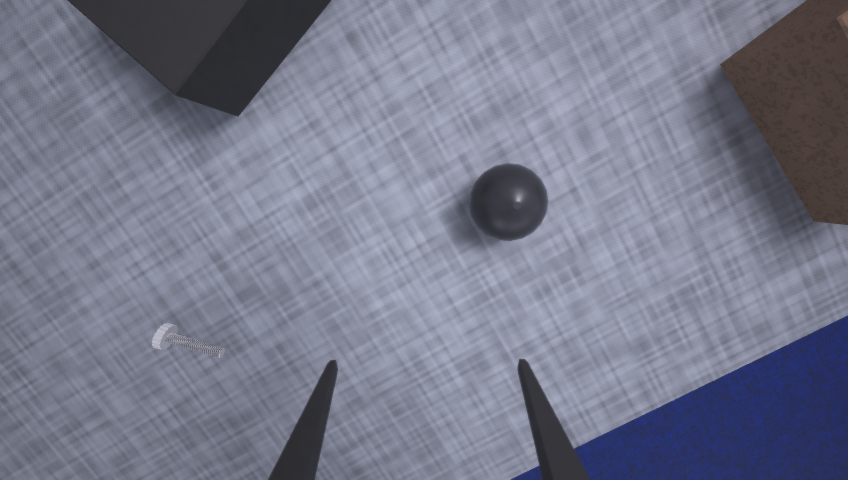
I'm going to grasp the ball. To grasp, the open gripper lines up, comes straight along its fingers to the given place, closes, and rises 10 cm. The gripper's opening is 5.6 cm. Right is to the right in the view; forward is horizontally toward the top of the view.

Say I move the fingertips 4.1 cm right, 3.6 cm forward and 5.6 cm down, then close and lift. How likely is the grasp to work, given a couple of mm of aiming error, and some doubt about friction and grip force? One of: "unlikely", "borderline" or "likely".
unlikely
